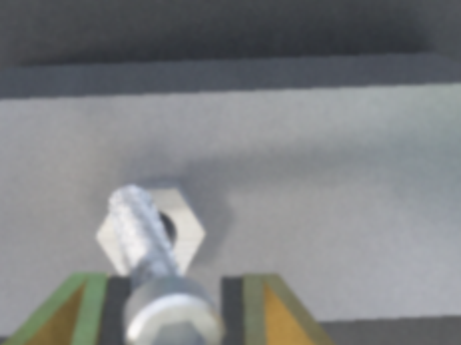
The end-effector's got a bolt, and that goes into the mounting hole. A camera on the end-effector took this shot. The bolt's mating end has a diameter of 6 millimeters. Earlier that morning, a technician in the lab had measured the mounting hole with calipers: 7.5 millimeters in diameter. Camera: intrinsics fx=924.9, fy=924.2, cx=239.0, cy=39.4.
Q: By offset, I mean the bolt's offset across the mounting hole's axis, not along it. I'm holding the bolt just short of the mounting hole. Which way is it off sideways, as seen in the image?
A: Left.

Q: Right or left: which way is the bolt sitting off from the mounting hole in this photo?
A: left

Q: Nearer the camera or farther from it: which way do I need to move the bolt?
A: Farther from it.

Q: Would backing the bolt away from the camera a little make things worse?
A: No

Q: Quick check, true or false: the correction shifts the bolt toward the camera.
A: False

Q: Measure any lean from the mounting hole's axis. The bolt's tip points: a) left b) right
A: a
